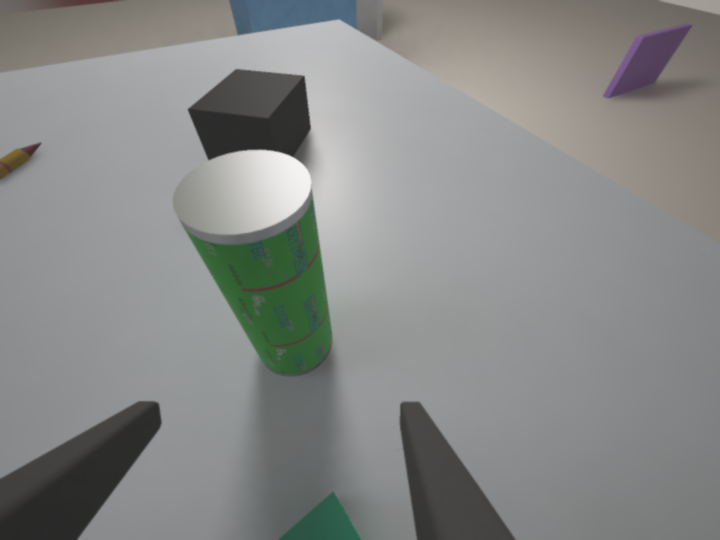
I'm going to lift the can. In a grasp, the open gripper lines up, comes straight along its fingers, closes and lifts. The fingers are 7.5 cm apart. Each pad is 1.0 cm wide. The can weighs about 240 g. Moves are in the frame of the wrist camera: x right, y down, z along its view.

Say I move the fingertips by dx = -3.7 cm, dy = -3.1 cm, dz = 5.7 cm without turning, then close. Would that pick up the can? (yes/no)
no

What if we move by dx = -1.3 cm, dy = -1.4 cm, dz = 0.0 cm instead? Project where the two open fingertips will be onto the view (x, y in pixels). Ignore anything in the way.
(119, 368) and (358, 368)

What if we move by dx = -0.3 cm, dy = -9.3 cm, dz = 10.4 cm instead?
(257, 195) and (375, 195)

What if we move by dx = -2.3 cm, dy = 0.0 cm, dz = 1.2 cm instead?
(117, 398) and (331, 398)

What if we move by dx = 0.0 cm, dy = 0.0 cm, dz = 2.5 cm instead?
(199, 385) and (391, 385)
